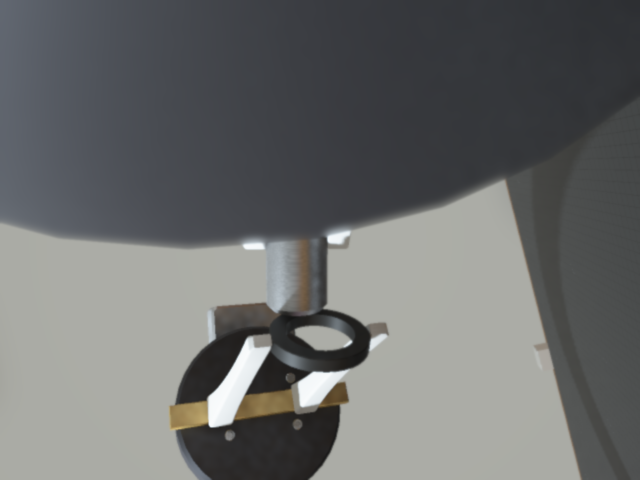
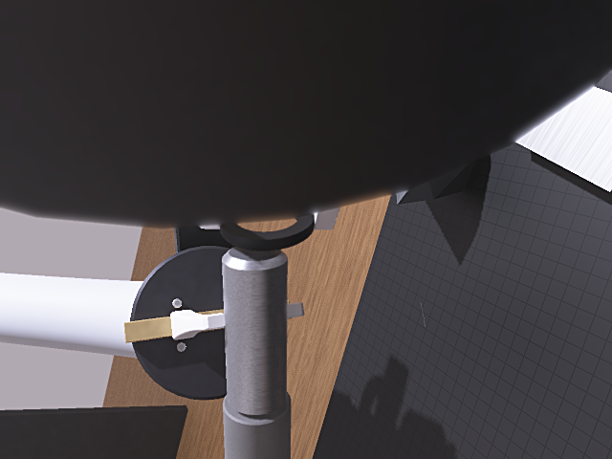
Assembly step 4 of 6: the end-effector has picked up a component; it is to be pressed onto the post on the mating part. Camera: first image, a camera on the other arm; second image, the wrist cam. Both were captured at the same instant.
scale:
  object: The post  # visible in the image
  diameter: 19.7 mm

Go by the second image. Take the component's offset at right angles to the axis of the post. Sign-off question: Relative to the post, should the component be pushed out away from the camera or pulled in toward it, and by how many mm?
In toward the camera, 15 mm

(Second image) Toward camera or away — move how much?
15 mm toward the camera.

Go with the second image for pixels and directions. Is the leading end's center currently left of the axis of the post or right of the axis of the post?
right

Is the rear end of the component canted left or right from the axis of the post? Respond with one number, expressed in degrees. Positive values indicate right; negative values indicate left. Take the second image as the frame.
-2

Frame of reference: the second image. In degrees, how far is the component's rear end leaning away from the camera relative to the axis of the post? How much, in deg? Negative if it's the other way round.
-11

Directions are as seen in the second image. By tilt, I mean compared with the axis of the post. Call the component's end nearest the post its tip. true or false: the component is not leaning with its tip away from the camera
false
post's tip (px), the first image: [297, 308]
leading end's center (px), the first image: [320, 331]
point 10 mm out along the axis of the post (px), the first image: [297, 337]
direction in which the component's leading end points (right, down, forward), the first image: [0.09, -0.94, -0.33]
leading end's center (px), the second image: [267, 227]
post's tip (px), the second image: [254, 251]
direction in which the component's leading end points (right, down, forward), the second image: [0.01, 0.88, 0.48]
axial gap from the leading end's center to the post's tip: 3 mm
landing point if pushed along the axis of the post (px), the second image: [267, 235]
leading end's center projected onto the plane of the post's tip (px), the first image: [320, 321]
